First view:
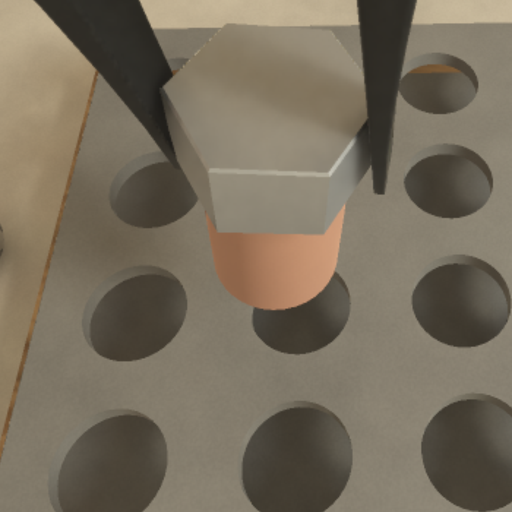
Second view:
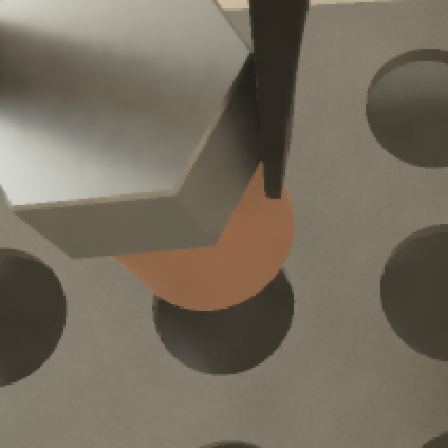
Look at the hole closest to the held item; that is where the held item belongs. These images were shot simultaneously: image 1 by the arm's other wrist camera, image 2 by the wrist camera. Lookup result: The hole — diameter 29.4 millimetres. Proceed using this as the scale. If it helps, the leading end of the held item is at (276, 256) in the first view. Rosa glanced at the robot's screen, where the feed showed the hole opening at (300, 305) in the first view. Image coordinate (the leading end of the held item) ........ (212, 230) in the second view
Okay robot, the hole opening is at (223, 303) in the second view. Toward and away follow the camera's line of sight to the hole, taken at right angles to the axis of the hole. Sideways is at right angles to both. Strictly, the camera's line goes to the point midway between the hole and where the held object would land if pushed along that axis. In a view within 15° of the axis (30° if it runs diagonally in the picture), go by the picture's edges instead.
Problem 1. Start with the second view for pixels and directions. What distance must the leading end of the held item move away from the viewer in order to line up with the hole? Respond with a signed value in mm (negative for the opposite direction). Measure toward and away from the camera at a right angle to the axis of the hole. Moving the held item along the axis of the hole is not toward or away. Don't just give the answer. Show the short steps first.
The second view: bottom at (212, 230), hole at (223, 303)
The first view: bottom at (276, 256), hole at (300, 305)
Let g be the gap along the axis, d the offset away from the second view's camera, and s the offset to the right in the second view
s ≈ 2.9 mm
In the second view it looks 12.4 mm out along the axis: 0.26 g + 0.96 d - 0.03 s = 12.4
In the first view it looks 12.7 mm out along the axis: 0.4 g - 0.91 d - 0.07 s = 12.7
Solving: g = 38.3 mm, d = 2.6 mm
Answer: -2.6
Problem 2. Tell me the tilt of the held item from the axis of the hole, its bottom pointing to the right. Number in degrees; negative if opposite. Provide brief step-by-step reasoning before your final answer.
Bottom at (212, 230)
50 mm back along its center line: (123, 108)
If it were straight, that would be at (170, 105)
The difference has a component of 45.1 px to the left
At about 8.06 px/mm, that's 45.1 / 8.06 = 5.6 mm
Its tail end leans asin(5.6 / 50) = 6° that way, so its bottom points to the right
Answer: 6
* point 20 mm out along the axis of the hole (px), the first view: (292, 275)
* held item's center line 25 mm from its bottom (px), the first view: (275, 202)
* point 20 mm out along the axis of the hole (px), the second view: (213, 277)
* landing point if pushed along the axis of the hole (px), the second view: (232, 287)
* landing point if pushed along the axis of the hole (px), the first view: (293, 316)
